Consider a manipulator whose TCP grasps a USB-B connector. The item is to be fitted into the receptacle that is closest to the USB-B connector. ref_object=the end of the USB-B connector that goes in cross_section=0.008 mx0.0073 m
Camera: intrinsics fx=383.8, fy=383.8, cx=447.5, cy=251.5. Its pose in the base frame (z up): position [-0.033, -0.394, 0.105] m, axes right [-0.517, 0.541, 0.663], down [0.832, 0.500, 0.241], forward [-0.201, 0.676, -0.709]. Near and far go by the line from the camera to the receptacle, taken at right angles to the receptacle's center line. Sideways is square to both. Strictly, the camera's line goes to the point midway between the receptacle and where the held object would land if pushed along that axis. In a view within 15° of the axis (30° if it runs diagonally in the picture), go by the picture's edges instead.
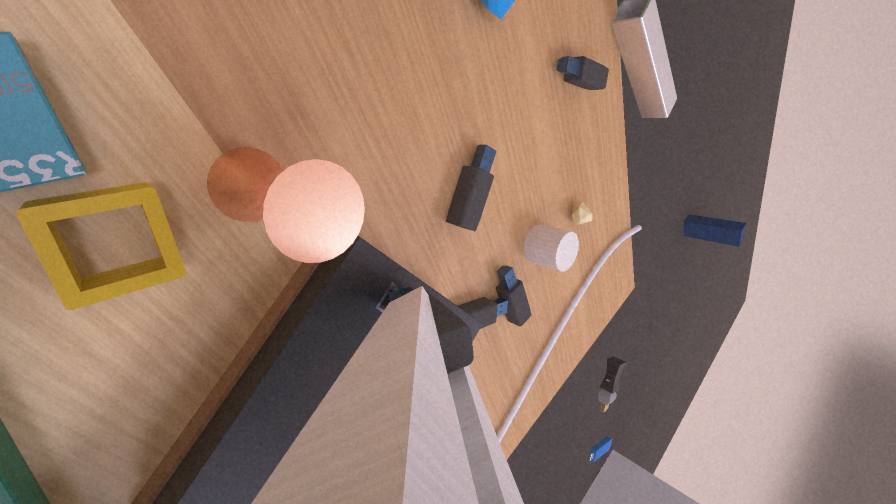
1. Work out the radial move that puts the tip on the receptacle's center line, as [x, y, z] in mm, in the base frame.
[2.0, -0.7, -0.2]
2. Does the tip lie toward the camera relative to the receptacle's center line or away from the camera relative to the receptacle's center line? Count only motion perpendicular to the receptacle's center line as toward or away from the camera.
away
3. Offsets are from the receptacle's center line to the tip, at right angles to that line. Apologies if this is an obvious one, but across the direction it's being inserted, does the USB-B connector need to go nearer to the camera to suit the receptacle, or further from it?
nearer
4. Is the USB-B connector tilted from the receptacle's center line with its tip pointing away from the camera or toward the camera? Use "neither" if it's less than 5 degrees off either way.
neither
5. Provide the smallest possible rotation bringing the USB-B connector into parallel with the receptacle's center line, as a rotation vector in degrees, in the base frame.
[0, -8, -2]
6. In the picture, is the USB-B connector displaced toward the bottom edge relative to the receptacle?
No
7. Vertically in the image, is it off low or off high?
High
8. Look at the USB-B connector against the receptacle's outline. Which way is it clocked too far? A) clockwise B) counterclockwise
A
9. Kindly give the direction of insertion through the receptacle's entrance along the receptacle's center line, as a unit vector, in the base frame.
[0.00, 0.23, -0.97]
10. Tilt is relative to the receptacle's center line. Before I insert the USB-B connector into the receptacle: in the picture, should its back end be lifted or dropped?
Lifted
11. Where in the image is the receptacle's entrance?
(394, 301)
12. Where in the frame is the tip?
(400, 298)
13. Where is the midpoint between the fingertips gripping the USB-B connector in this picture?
(424, 318)
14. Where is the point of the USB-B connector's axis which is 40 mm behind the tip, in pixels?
(450, 350)
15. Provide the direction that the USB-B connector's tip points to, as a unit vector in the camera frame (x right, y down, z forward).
[-0.44, -0.24, 0.87]
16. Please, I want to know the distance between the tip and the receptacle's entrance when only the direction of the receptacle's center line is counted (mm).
1.3 mm
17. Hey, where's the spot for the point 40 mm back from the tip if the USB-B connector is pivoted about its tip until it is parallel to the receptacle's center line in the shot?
(462, 331)
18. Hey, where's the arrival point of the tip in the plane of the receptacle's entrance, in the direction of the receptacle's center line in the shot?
(398, 297)
